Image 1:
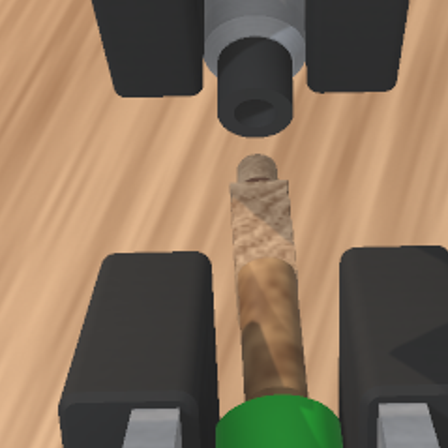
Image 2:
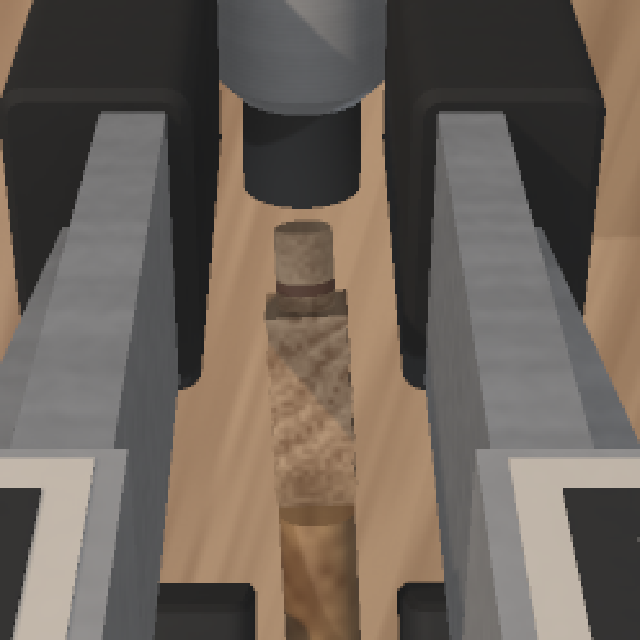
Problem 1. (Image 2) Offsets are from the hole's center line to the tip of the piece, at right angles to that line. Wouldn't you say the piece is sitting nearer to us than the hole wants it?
No
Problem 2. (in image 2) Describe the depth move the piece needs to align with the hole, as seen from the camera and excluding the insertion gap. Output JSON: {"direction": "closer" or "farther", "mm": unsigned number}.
{"direction": "closer", "mm": 2.9}
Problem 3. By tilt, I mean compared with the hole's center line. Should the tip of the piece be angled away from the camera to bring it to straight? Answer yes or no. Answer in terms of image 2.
no
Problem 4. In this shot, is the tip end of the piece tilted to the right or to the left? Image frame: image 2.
It's tilted to the left.
